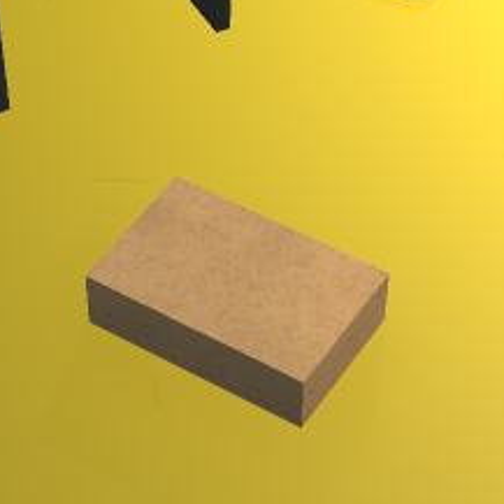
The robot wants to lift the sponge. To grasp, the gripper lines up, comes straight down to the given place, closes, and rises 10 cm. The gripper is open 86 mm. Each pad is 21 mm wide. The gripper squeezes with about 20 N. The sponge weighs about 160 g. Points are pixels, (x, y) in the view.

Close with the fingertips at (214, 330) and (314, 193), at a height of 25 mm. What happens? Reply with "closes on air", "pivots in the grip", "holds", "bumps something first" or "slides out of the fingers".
bumps something first
